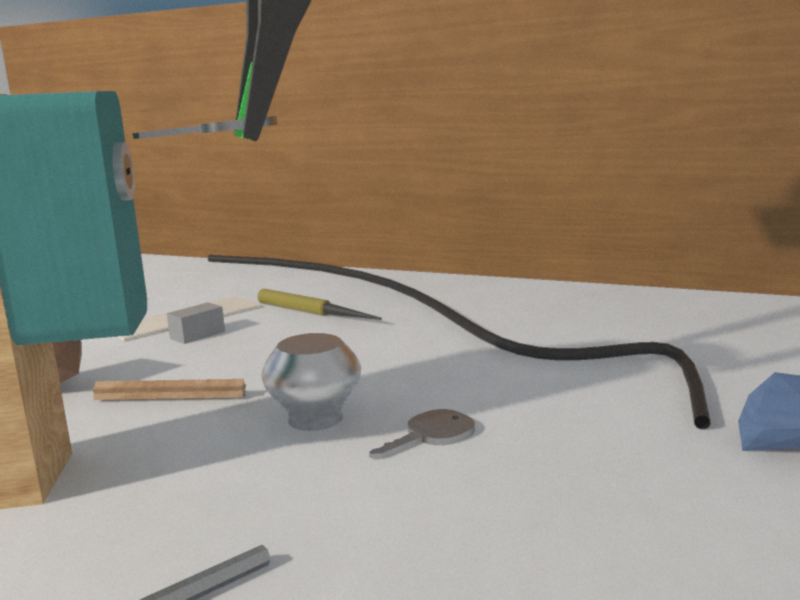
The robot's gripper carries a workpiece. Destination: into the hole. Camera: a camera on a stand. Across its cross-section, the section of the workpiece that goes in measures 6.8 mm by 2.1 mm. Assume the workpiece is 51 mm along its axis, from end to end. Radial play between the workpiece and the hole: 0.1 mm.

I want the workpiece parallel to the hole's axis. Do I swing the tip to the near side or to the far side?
Near side
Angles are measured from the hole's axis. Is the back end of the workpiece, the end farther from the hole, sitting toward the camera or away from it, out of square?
Toward the camera
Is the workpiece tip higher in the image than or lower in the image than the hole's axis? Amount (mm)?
Higher, 12.3 mm
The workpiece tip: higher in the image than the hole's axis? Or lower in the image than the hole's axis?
Higher
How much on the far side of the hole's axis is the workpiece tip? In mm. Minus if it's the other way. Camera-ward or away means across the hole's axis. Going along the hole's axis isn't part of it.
-1.6
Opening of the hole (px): (128,171)
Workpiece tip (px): (133,136)
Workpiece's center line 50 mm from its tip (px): (273,120)
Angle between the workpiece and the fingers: 68 degrees
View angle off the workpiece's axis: 74 degrees
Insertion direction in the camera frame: [-0.99, 0.08, -0.14]
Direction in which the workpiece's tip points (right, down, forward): [-0.99, 0.12, -0.02]
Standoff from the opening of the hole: 3.7 mm
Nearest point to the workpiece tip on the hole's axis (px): (138,170)
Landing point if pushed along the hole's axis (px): (122,136)
